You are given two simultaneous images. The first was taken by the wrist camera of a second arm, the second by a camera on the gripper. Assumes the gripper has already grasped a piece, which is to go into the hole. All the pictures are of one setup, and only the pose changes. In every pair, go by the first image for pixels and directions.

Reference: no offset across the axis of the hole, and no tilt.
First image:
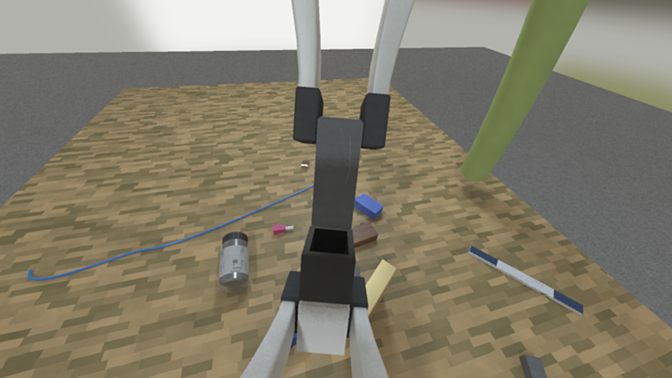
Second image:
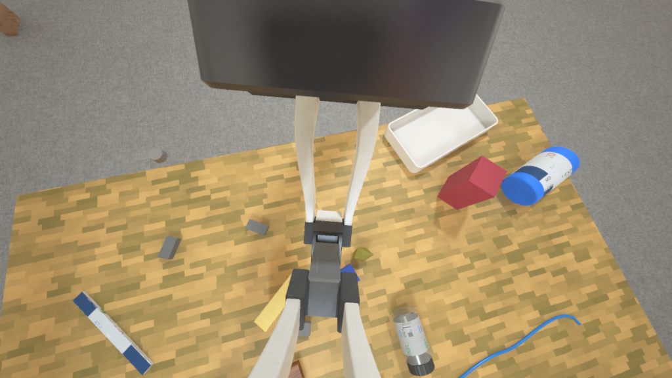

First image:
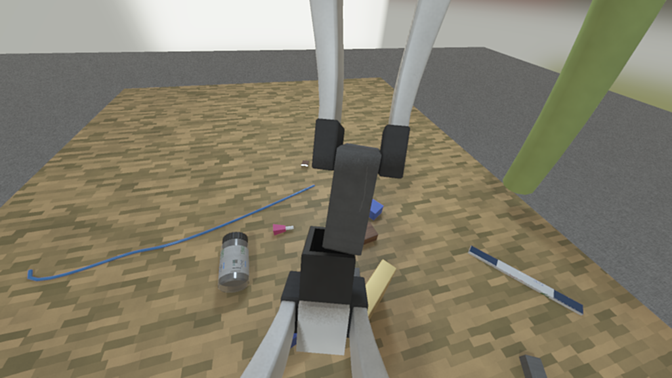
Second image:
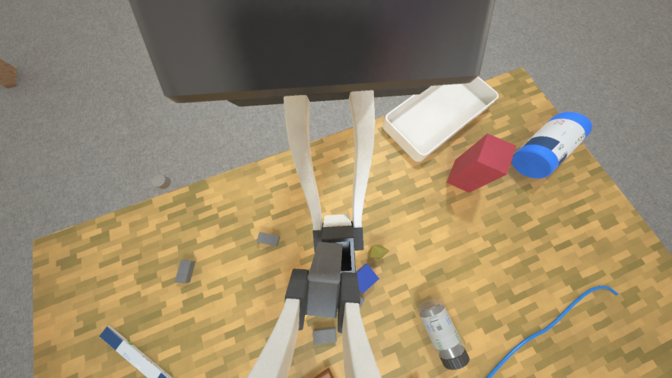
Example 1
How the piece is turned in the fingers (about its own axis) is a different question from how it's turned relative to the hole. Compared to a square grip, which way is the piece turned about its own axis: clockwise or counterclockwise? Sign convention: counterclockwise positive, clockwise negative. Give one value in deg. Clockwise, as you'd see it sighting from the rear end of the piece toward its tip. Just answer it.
0.0

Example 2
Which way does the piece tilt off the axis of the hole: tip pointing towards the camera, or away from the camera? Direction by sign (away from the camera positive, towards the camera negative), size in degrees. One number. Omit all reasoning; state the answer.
-0.3

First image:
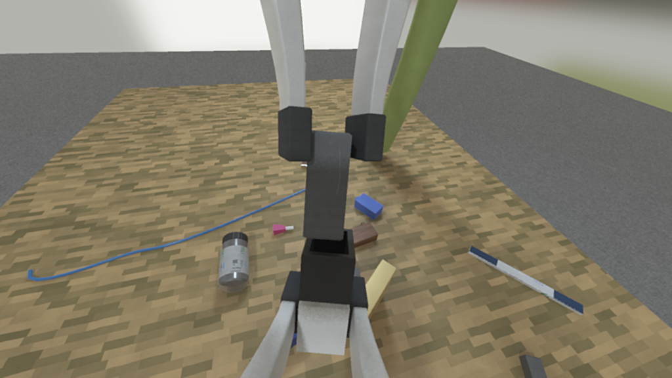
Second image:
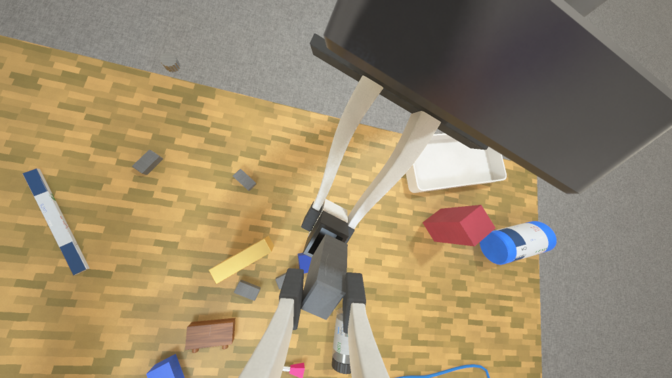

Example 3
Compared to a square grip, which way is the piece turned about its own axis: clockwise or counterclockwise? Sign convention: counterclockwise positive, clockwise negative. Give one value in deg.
-22.9

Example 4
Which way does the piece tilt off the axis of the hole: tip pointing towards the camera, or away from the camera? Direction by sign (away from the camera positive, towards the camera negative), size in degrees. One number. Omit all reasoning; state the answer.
-6.0

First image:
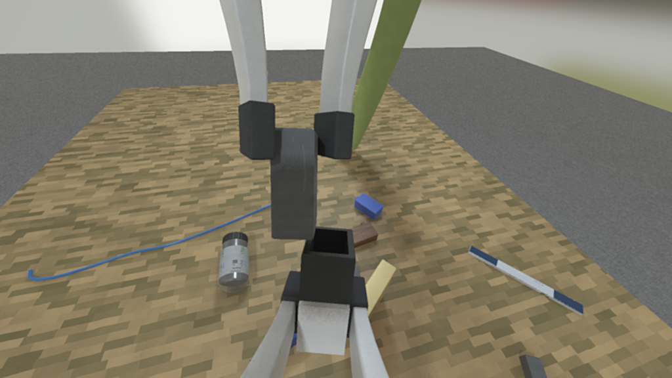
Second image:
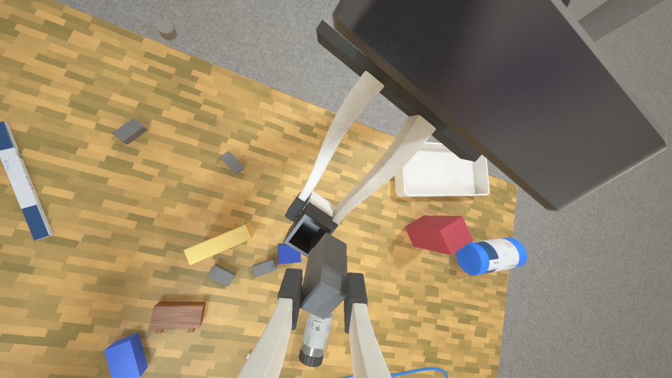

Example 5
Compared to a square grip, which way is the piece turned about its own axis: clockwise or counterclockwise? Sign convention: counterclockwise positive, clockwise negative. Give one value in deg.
-29.3

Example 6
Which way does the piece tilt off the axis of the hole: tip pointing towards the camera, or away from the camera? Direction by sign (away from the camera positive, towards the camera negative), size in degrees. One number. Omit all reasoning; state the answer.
-7.0

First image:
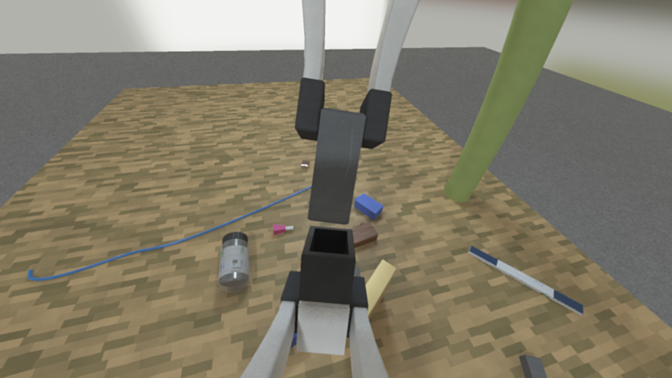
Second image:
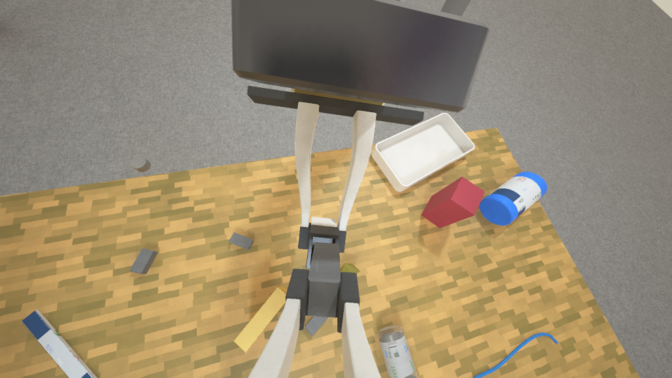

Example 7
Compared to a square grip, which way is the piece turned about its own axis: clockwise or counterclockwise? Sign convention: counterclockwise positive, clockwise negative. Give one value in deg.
0.0

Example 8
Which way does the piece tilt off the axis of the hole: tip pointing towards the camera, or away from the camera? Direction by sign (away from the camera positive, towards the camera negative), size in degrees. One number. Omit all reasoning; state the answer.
-5.7
